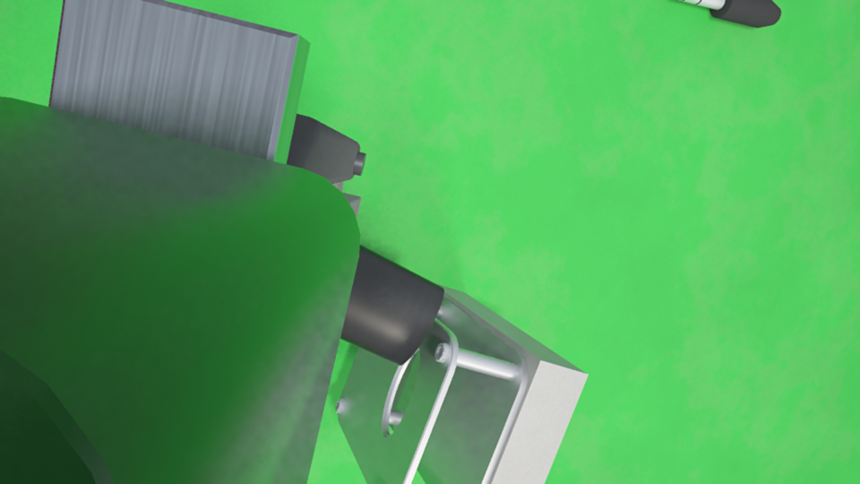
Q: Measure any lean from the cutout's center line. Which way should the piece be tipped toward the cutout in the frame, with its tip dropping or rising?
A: rising
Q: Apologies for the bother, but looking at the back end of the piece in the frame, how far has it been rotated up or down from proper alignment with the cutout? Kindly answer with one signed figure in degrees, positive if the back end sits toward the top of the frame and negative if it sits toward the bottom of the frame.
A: +9°
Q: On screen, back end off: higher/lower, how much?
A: Higher, 9°
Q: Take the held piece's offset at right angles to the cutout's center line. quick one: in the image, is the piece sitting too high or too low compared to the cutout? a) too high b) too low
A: a
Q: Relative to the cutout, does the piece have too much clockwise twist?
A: Yes.
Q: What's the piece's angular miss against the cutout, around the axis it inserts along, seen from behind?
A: 4 degrees clockwise
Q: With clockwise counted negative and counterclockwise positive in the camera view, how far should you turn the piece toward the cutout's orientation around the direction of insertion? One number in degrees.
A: +4°
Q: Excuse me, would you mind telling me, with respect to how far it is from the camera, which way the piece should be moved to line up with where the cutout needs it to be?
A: Farther from the camera
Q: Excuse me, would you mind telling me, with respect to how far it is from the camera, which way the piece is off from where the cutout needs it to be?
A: Too near the camera
